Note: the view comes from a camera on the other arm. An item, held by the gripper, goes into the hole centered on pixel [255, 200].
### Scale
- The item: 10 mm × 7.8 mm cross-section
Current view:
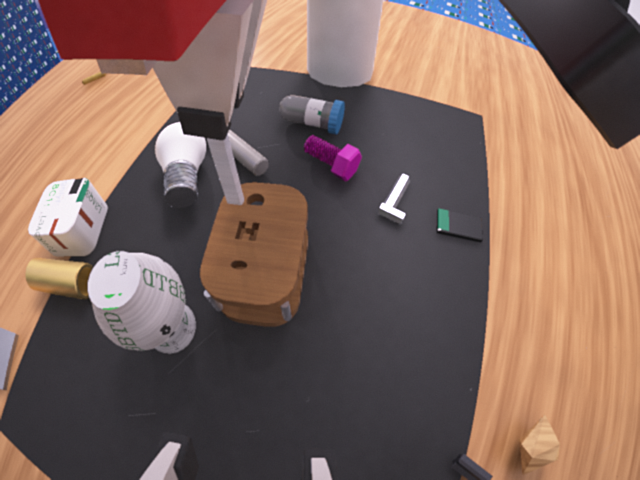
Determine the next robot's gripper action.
Move the item 11.3 mm right and 3.4 mm farther from the camera. Then guide it straight in.
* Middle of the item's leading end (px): (235, 200)
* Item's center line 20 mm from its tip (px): (229, 178)
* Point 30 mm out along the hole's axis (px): (248, 166)
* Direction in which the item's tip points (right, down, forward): [-0.03, 0.49, 0.87]
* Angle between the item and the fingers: 9°
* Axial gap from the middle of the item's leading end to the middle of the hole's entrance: 9.0 mm
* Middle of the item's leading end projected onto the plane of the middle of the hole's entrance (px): (238, 209)
